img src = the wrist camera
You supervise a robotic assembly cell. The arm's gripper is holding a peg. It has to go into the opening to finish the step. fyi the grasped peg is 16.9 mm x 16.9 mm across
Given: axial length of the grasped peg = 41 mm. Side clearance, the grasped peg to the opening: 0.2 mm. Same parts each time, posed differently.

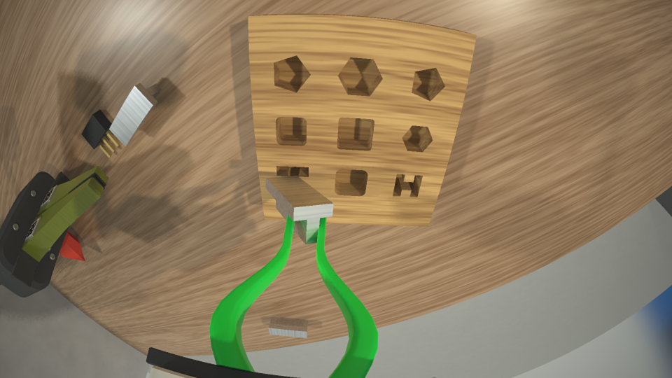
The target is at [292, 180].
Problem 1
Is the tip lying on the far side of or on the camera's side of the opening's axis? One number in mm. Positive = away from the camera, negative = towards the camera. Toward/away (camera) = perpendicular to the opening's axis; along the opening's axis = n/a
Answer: 2.2
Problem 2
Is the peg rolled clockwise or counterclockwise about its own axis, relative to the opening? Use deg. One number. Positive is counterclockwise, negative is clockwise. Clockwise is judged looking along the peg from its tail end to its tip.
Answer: -7

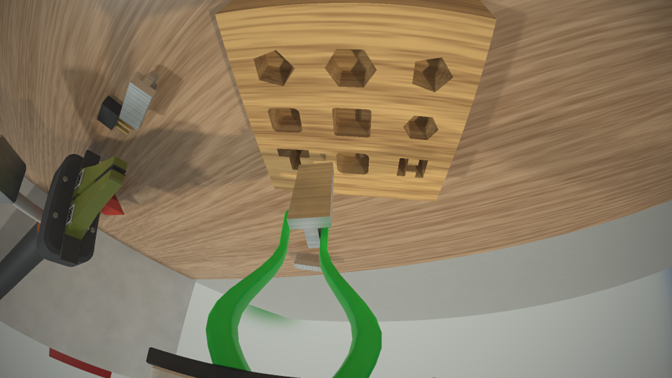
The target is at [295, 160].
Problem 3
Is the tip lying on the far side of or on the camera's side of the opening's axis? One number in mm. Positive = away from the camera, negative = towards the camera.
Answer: -4.6
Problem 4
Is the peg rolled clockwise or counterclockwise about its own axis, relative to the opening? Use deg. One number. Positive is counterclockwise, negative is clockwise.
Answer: 4

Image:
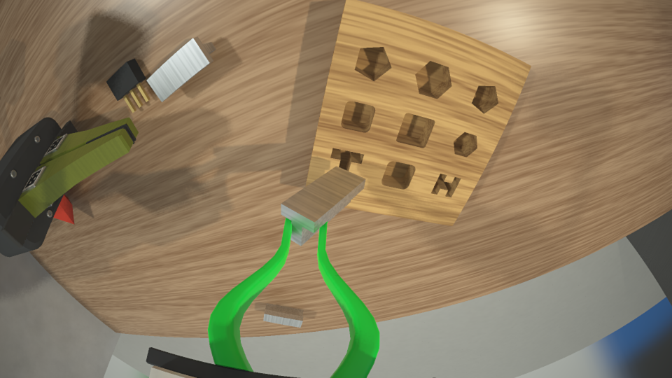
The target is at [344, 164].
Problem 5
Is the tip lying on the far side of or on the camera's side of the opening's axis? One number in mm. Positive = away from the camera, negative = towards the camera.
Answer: 1.9
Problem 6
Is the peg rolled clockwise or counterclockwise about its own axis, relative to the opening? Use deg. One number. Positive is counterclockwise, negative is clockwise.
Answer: 6

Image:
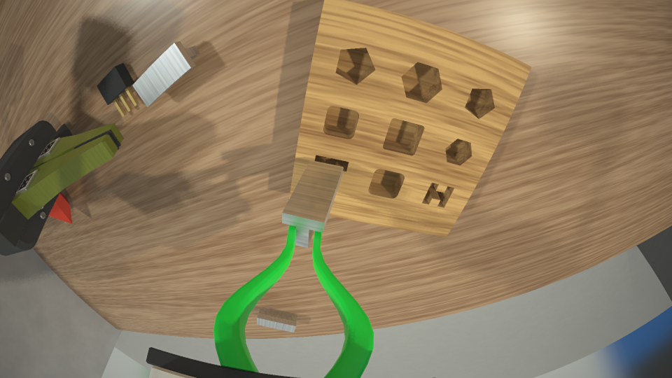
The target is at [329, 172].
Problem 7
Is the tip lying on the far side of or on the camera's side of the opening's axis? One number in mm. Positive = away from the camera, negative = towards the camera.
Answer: -0.2
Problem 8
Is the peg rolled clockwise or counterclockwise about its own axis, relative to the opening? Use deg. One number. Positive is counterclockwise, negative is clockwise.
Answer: 6

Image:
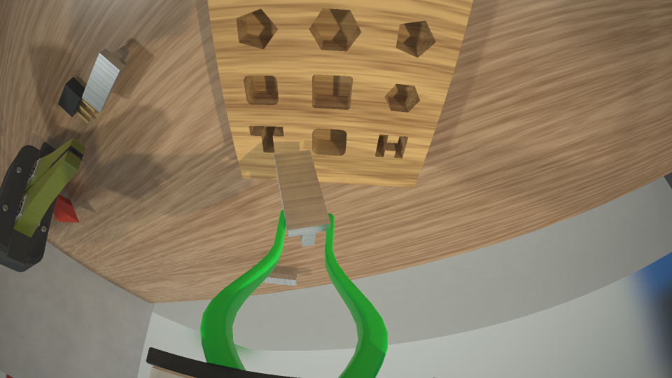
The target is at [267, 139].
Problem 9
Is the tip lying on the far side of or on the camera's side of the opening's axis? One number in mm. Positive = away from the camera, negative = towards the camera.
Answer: 1.8
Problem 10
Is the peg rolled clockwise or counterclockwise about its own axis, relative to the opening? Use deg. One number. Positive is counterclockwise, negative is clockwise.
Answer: -3
